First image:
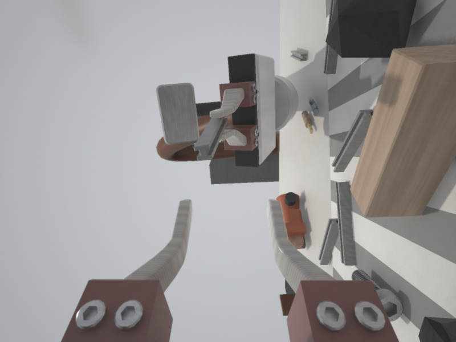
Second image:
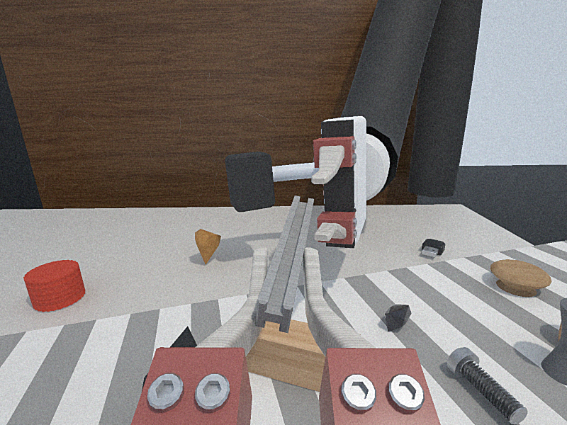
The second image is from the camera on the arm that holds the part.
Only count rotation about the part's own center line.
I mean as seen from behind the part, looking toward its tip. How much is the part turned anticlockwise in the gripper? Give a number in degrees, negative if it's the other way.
-7
